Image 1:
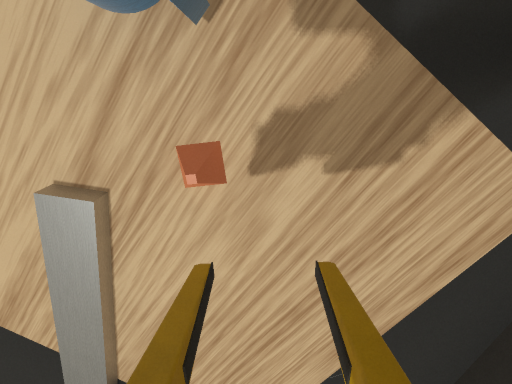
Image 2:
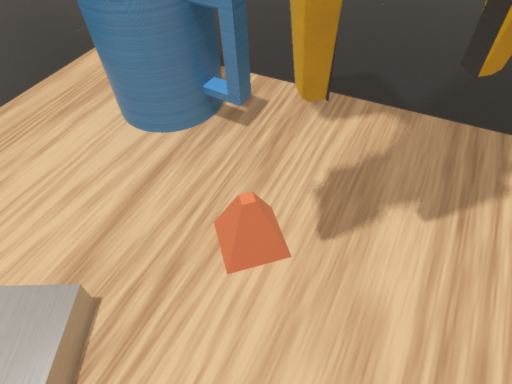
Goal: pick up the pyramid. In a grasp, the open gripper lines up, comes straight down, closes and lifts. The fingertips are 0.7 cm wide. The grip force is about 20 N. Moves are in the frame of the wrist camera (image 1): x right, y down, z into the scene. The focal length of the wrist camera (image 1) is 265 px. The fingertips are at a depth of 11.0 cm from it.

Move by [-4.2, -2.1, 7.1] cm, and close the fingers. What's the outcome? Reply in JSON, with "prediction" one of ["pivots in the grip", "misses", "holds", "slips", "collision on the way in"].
{"prediction": "misses"}

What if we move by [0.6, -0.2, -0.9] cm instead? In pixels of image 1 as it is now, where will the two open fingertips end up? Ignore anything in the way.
[224, 270] and [335, 268]

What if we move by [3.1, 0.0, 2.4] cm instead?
[281, 255] and [365, 254]

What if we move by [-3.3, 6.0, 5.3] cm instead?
[174, 341] and [242, 340]

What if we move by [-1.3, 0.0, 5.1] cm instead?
[206, 244] and [275, 243]
